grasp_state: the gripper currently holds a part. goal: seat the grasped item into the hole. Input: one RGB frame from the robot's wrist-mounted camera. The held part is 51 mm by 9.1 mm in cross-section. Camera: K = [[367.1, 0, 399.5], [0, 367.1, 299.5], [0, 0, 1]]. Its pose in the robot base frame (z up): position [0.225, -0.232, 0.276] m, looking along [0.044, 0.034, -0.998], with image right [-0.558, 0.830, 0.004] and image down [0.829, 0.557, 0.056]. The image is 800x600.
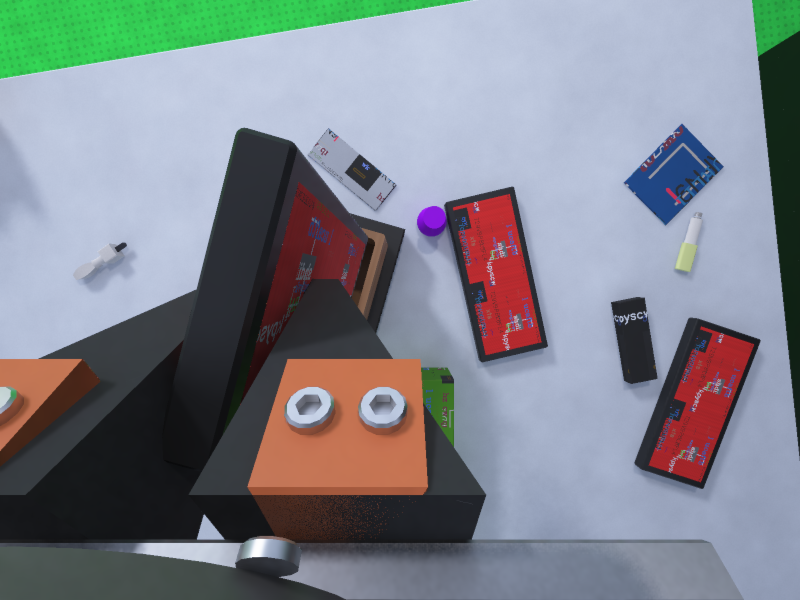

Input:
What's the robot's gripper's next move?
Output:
It's lined up and straight, so push it straight in.
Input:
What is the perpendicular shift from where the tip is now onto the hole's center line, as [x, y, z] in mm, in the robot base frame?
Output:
[0.3, -0.3, 0.0]
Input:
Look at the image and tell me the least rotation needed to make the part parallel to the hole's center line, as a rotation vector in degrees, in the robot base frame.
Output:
[0, 0, 0]
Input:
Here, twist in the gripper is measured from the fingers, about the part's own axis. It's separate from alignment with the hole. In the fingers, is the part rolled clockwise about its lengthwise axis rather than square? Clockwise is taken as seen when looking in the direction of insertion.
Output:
yes
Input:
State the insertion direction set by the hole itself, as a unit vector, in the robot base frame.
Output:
[0.00, 0.00, -1.00]
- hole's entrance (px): (351, 285)
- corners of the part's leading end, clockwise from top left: (351, 233), (366, 237), (338, 337), (324, 333)
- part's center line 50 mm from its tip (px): (323, 289)
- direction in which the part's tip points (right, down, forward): [0.00, -0.06, 1.00]
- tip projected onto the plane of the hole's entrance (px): (352, 285)
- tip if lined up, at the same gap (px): (344, 286)
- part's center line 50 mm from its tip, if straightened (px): (323, 288)
